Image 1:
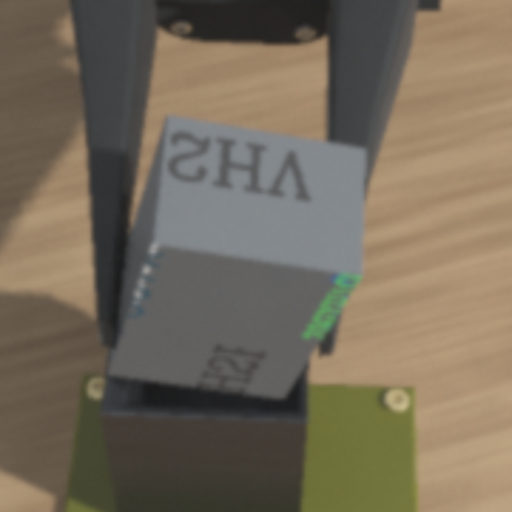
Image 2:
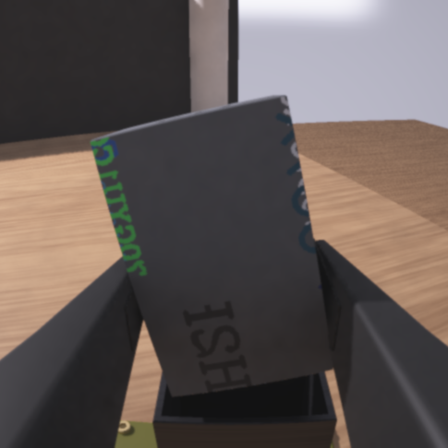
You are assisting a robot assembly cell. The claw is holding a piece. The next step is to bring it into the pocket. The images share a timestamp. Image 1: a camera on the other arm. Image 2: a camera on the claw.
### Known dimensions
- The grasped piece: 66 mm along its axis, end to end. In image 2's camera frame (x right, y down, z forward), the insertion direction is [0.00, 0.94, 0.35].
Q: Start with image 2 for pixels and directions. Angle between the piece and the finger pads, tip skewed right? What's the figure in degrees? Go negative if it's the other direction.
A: 12
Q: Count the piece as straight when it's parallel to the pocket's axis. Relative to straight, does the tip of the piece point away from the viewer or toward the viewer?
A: toward
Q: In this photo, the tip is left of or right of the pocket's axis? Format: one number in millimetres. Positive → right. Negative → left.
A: 1.6
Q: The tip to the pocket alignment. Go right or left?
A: left
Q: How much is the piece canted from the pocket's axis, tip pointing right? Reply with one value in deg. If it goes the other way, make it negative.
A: 13
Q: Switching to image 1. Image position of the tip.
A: (201, 329)
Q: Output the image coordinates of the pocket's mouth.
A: (209, 349)
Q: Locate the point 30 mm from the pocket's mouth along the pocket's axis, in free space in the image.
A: (206, 280)
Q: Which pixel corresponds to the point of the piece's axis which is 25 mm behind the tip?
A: (222, 283)
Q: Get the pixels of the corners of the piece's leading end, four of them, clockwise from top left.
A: (121, 261), (289, 286), (283, 399), (107, 375)
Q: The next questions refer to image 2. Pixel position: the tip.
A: (250, 353)
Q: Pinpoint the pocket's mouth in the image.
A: (243, 376)
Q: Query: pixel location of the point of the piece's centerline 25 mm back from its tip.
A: (230, 274)
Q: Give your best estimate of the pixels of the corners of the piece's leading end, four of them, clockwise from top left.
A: (184, 337), (314, 313), (333, 370), (172, 397)
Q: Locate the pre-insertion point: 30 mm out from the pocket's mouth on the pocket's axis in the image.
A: (245, 291)
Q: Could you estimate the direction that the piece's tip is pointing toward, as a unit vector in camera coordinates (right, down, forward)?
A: [0.21, 0.95, 0.23]
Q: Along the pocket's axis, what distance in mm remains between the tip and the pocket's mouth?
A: 8.9 mm
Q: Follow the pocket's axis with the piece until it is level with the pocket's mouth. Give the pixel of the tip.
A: (249, 376)
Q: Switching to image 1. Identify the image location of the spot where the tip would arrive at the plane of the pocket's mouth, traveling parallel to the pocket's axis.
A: (202, 348)
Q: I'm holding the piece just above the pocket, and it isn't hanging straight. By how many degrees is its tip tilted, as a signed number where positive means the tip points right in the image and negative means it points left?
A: -12°
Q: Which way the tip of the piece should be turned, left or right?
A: It should be turned to the right.
